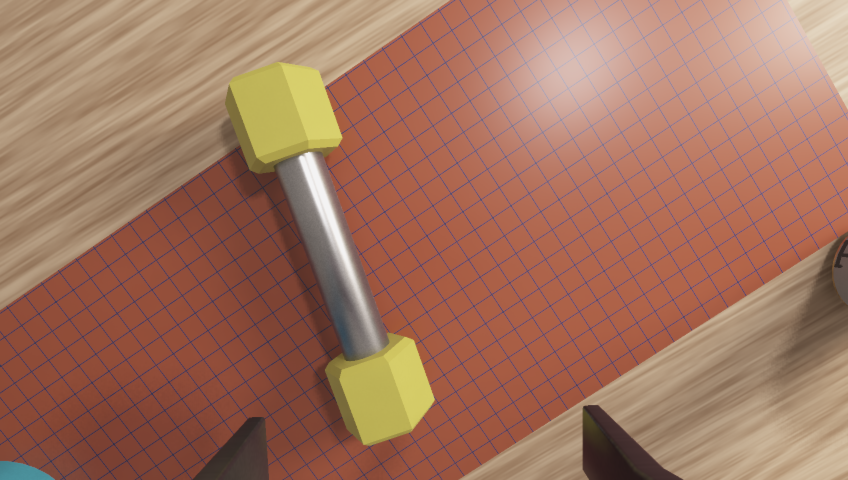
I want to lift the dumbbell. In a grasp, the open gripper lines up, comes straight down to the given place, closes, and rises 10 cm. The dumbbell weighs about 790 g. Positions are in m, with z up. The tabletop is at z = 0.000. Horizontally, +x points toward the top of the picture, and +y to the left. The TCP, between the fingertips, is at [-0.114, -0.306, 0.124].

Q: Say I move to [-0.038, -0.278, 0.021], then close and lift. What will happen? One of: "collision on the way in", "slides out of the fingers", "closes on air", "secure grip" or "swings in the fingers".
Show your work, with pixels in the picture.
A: Open fingertips: [279, 179] and [450, 174]
Their height above the table: 0.021 m
Way in: a finger hits the dumbbell at [261, 156].
Answer: collision on the way in

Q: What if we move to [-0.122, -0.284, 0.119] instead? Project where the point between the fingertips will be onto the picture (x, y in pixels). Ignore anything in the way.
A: [346, 463]

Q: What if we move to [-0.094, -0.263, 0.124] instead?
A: [257, 372]

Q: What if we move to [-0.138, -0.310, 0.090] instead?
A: [435, 454]

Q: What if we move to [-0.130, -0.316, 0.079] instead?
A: [451, 417]

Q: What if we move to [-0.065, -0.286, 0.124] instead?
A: [346, 261]
